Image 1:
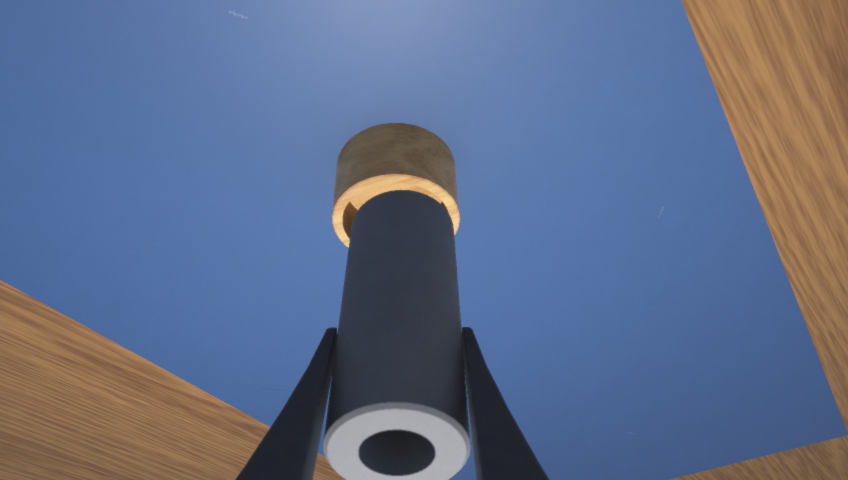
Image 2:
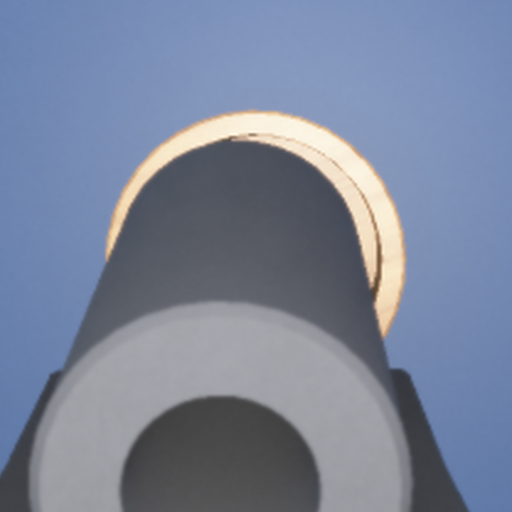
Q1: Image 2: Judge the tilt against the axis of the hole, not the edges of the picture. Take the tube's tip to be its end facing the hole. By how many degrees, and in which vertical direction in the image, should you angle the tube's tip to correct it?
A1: 10.4° down
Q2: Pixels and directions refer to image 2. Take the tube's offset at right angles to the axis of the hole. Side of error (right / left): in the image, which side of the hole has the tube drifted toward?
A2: Left
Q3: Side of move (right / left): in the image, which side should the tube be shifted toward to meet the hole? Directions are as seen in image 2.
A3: Right
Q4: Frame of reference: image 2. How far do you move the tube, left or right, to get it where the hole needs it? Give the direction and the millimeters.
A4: 2 mm right
